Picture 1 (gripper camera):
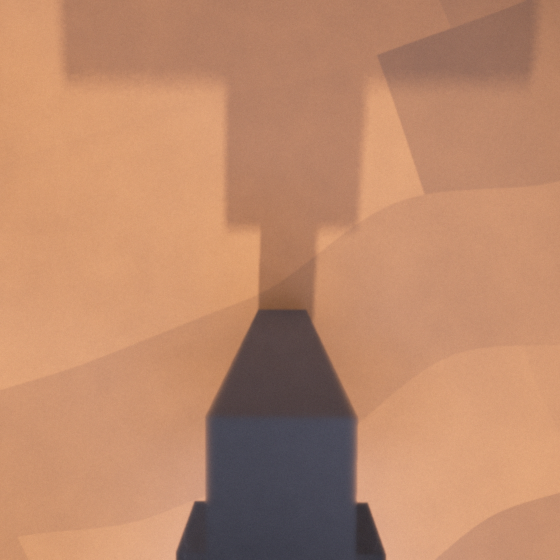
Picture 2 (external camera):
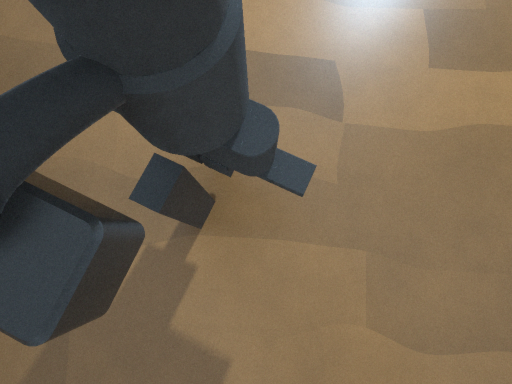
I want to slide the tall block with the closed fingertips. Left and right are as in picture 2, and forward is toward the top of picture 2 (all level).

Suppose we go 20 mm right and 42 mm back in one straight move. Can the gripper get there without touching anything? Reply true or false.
false
